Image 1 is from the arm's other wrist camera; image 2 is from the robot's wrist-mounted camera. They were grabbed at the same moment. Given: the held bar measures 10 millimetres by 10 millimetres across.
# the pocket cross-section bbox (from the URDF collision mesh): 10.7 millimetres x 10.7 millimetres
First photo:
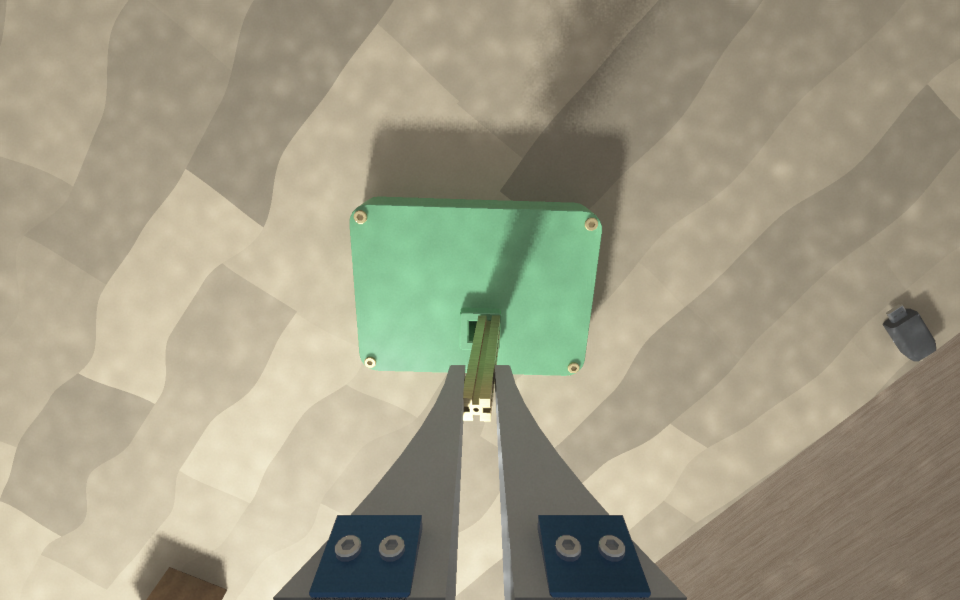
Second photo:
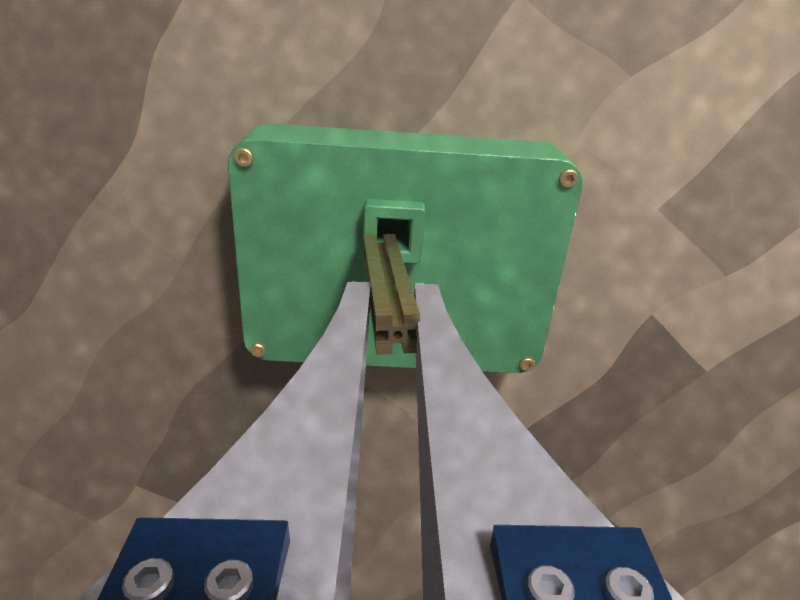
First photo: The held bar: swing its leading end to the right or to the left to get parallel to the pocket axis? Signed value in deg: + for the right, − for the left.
-6

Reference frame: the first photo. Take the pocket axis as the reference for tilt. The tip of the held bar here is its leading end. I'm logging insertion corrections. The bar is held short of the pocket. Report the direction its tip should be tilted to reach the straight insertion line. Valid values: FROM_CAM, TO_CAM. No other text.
FROM_CAM

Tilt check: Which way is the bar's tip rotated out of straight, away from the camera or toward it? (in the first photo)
The tip is rotated 5° toward the camera.

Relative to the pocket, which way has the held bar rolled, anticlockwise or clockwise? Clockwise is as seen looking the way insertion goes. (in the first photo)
Anticlockwise

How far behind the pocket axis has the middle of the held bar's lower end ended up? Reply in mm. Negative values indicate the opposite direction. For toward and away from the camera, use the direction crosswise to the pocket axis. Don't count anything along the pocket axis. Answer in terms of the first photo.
-4.2

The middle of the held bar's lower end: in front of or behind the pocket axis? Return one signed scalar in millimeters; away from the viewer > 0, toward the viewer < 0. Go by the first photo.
-4.2
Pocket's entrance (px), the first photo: (480, 332)
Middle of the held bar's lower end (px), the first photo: (489, 324)
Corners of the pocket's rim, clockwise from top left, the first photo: (469, 321), (491, 322), (490, 342), (468, 341)
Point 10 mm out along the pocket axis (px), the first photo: (480, 341)
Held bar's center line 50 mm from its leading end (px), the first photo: (478, 393)
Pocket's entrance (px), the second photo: (393, 235)
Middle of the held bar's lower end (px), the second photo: (379, 249)
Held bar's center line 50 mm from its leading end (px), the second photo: (394, 317)
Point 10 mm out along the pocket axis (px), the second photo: (392, 248)
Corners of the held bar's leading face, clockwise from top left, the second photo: (363, 234), (394, 234), (394, 263), (364, 264)
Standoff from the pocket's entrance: 1.3 mm
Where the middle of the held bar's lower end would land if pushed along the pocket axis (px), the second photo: (379, 247)
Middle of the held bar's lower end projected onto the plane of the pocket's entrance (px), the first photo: (489, 323)

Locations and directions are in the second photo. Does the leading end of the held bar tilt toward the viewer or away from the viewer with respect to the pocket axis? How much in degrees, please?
Away, 6 degrees

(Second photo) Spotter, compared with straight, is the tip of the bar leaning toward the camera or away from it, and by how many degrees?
Away from the camera, 6°
